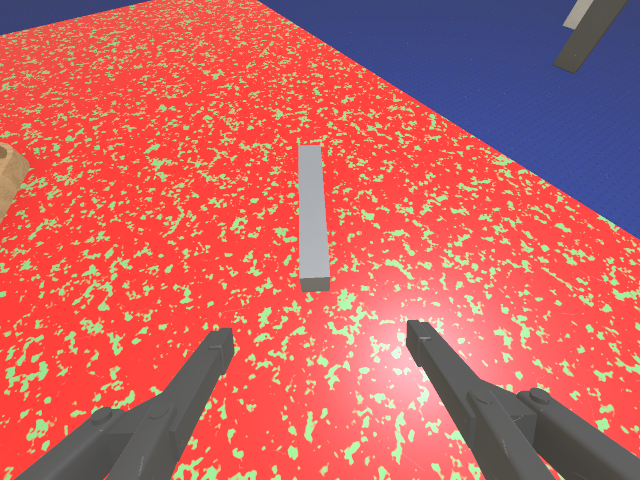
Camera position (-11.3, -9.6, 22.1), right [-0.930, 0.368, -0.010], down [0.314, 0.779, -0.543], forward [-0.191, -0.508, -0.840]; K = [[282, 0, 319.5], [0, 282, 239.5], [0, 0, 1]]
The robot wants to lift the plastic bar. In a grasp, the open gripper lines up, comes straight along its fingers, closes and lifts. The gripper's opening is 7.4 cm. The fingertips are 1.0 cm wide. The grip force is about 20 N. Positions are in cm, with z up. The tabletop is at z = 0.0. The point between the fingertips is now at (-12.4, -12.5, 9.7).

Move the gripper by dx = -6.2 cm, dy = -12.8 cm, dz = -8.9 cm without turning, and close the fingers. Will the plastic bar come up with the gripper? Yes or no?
Yes

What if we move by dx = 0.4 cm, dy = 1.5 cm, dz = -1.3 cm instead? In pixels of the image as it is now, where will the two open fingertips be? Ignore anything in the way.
(239, 385) and (408, 377)

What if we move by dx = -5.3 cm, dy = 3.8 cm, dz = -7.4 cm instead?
(365, 396) and (484, 390)

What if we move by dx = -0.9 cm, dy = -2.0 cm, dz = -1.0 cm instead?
(248, 301) and (395, 295)
